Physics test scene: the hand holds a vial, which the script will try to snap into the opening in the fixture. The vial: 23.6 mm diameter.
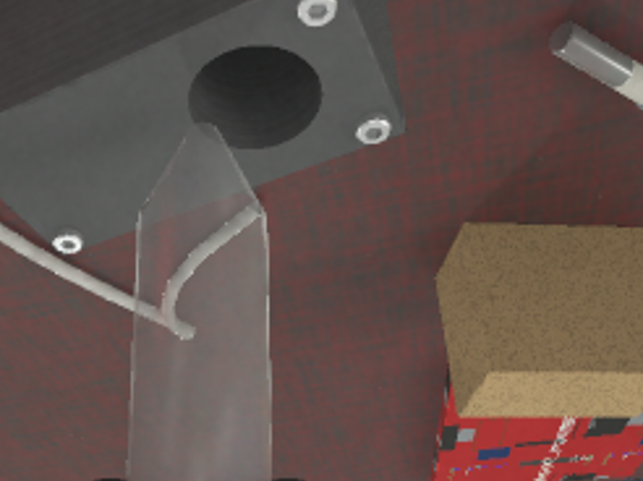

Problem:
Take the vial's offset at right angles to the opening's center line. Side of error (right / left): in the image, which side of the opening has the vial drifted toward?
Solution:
Left
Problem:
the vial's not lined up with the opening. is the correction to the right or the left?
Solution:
to the right
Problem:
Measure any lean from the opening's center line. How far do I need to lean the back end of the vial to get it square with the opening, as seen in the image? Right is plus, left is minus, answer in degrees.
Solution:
2°
